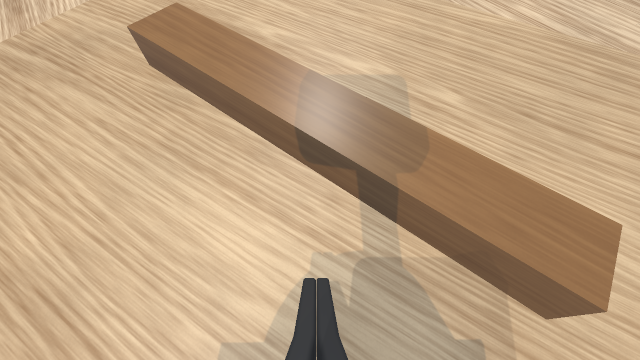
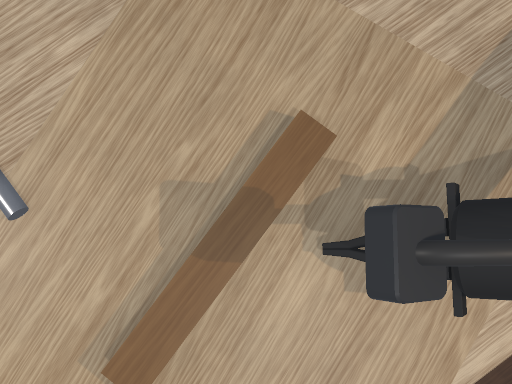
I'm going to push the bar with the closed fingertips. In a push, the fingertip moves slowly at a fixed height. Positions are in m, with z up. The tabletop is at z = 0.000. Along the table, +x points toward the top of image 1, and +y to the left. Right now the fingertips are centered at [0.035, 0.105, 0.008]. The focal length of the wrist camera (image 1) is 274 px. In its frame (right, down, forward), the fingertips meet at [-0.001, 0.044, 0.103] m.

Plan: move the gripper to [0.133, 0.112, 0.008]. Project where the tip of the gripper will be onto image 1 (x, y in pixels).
[304, 109]

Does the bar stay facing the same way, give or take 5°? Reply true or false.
true
